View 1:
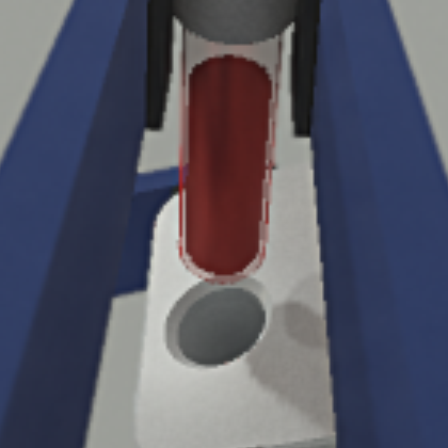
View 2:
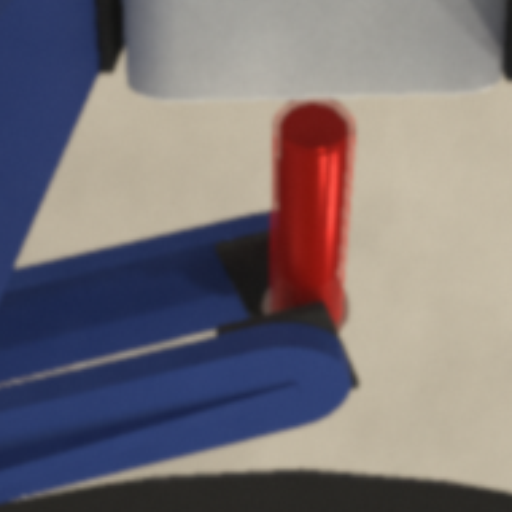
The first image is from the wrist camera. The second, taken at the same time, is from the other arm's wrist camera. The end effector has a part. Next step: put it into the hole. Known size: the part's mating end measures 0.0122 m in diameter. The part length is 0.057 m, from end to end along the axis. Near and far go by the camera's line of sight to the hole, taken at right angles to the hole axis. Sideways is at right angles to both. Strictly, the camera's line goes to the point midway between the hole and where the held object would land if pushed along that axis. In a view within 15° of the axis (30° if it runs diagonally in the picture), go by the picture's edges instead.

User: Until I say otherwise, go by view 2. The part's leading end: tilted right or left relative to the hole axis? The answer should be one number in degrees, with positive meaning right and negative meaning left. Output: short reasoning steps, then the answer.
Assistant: Leading end at [314, 120]
30 mm back along its center line: [308, 255]
If it were straight, that would be at [312, 304]
The difference has a component of 3.7 px left
At about 6.38 px/mm, that's 3.7 / 6.38 = 0.6 mm
Its rear end leans asin(0.6 / 30) = 1° that way, so its leading end points right
=> 1
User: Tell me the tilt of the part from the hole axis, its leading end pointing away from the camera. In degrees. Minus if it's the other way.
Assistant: -21
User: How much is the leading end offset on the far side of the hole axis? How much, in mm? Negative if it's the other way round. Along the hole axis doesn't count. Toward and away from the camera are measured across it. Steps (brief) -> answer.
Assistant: View 2: leading end at [314, 120], hole at [292, 68]
View 1: leading end at [221, 253], hole at [217, 319]
Let g be the gap along the axis, d the offset away from view 2's camera, and s the offset to the right in view 2
s ≈ 3.2 mm
In view 2 it looks 7.5 mm out along the axis: 0.94 g - 0.35 d = 7.5
In view 1 it looks 4.9 mm across the axis (right is positive): 0.94 d + 0.34 s = 4.9
Solving: g = 9.5 mm, d = 4.1 mm
=> 4.1
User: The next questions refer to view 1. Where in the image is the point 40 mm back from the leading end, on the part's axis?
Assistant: [233, 28]
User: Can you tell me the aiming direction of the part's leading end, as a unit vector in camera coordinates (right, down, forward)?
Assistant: [-0.05, 0.78, 0.62]
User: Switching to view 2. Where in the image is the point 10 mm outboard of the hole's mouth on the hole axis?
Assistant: [291, 135]
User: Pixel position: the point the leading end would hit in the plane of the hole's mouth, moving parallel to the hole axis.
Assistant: [315, 59]
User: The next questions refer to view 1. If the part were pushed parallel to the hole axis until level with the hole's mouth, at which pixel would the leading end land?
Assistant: [243, 294]
